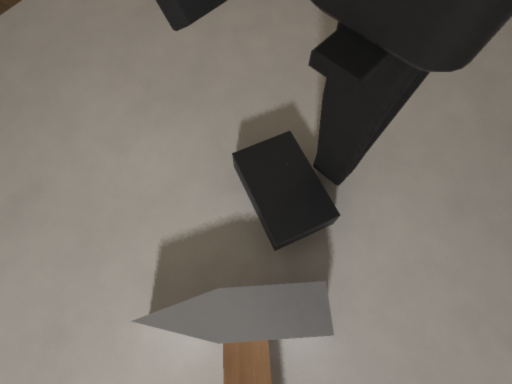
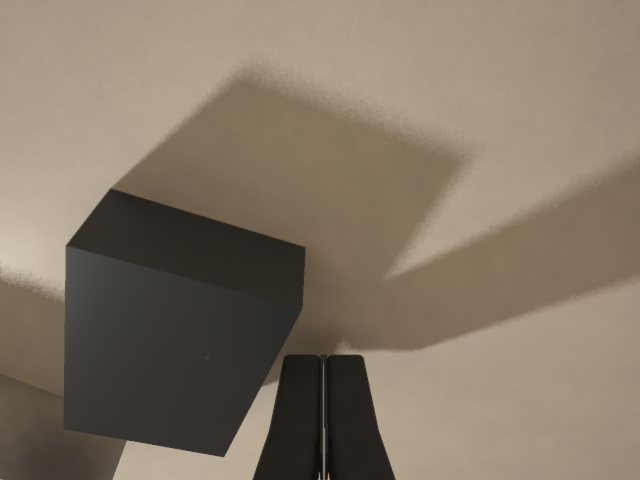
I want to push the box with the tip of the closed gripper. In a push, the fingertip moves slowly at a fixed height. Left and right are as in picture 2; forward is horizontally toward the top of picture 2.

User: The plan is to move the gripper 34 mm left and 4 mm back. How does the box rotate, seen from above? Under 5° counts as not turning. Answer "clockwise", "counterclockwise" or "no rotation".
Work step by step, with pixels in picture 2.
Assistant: The push goes from (323, 380) to (206, 387).
In picture 2, it goes mostly left.
The center of mass is at (176, 344).
The push's line passes below the center of mass.
Pushing left, below the center of mass, turns it clockwise.
Answer: clockwise

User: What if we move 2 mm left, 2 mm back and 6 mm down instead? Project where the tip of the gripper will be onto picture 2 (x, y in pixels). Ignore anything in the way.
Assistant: (316, 367)
